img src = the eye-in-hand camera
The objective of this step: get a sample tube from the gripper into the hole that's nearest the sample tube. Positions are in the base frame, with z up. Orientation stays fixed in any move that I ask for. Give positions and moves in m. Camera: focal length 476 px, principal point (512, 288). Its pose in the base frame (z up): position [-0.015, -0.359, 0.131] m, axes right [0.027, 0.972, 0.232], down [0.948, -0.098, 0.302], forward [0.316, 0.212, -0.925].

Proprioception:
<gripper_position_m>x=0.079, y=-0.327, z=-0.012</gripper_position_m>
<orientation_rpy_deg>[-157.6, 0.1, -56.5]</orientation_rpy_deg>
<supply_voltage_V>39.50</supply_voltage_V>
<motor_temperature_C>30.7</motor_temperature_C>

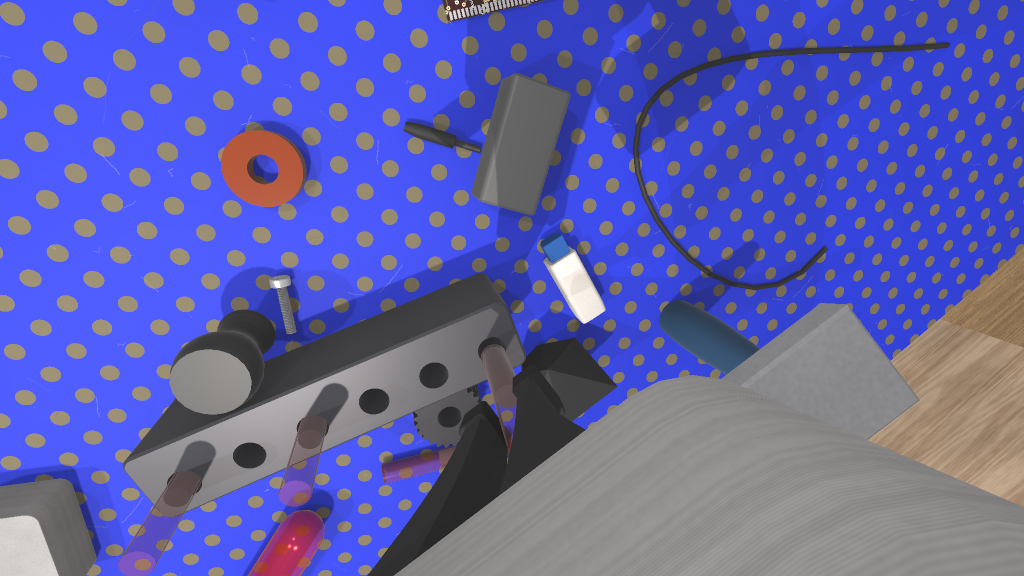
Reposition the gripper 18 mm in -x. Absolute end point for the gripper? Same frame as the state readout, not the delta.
x=0.061, y=-0.327, z=-0.012
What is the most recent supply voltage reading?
39.50 V
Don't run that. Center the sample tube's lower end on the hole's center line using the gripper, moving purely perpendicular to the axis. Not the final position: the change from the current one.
x=0.000, y=0.000, z=0.000
